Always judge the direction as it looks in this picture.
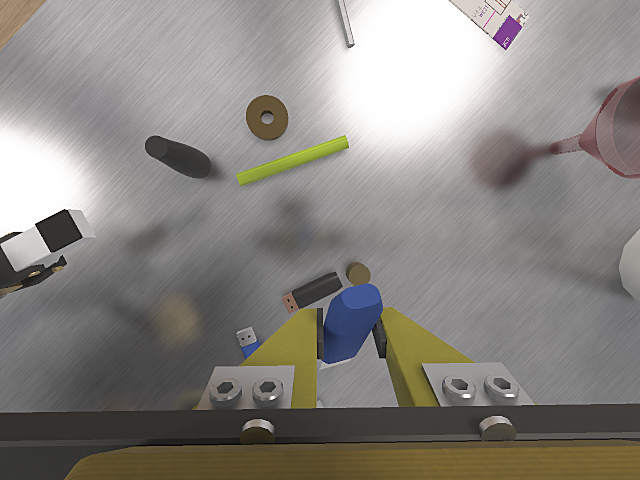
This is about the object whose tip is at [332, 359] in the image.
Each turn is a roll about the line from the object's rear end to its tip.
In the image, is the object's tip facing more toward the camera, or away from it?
Away

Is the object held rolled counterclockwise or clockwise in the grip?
Counterclockwise
